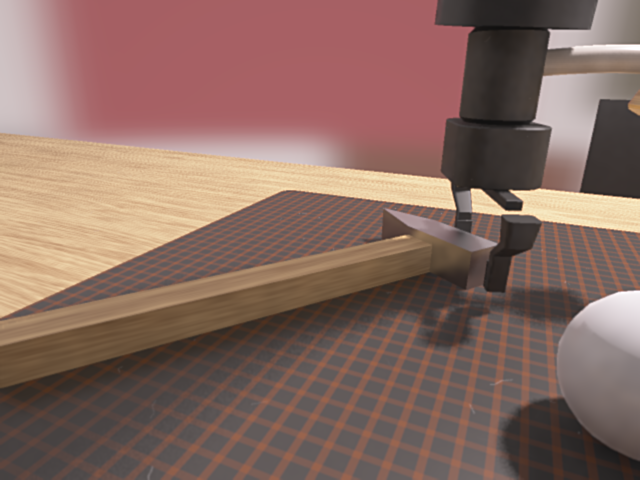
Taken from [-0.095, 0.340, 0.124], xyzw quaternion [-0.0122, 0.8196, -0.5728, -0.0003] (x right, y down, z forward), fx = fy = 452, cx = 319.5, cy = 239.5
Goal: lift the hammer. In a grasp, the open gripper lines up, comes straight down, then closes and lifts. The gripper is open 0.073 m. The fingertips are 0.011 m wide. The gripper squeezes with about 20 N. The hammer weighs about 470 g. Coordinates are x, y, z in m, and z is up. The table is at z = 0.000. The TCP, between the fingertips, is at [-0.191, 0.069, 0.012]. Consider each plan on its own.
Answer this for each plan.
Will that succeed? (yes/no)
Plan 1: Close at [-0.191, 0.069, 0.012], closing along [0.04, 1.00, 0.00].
no
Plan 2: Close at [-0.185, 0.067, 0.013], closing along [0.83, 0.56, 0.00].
yes
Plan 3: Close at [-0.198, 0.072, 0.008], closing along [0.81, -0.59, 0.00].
no
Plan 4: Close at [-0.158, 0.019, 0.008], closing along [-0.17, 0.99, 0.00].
no
